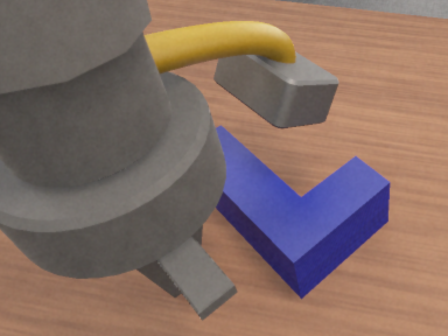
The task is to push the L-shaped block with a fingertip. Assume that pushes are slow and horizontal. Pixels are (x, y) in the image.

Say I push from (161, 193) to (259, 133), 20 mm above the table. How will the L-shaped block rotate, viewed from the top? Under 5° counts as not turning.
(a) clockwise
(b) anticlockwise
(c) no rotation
a
